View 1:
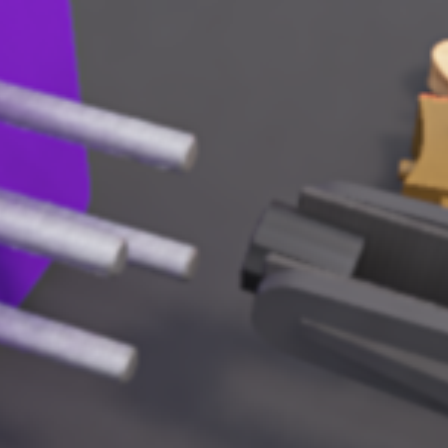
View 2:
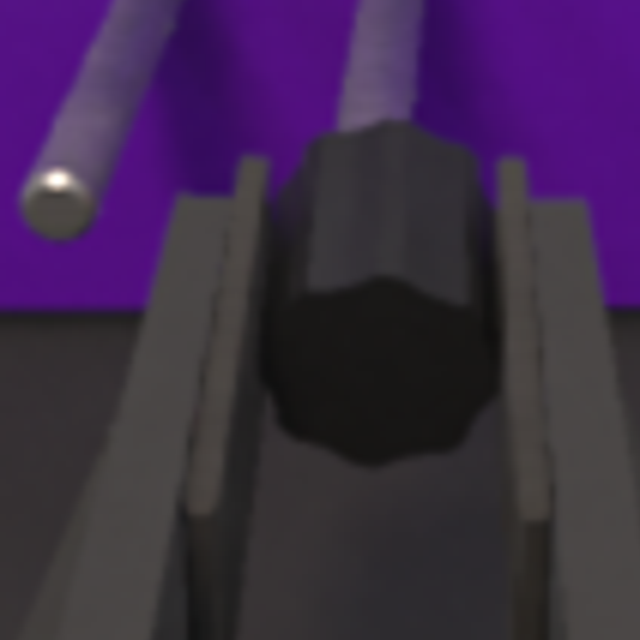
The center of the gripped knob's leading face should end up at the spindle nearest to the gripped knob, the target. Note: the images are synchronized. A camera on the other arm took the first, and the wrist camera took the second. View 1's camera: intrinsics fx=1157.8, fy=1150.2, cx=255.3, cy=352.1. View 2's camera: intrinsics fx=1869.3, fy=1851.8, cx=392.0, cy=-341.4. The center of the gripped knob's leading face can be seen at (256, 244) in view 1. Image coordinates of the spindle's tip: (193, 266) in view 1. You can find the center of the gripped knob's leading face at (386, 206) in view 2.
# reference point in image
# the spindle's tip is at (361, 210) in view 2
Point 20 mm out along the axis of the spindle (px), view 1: (305, 300)
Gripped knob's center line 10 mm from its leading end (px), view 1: (314, 265)
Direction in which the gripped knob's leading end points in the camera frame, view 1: [-0.93, -0.35, 0.11]
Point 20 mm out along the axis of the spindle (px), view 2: (337, 371)
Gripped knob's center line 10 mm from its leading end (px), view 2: (381, 303)
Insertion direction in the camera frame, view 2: [0.06, -0.26, 0.96]
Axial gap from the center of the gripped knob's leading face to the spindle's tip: 10 mm
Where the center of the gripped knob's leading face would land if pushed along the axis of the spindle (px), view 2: (394, 135)
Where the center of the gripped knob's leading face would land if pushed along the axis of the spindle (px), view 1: (199, 227)
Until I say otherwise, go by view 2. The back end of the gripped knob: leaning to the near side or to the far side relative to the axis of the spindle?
Far side
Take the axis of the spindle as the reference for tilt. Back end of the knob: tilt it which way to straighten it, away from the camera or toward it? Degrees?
Toward the camera, 7°
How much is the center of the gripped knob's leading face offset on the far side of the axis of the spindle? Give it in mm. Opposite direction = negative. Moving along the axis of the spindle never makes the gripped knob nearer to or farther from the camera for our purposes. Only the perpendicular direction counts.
-7
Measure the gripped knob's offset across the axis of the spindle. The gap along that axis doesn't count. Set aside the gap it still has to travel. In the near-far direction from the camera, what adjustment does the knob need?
Move it farther from the camera.
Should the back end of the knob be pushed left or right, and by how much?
Left, 3°
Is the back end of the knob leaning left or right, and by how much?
Right, 3°
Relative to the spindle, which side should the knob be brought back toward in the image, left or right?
Left
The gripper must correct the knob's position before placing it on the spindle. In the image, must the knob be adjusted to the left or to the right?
To the left
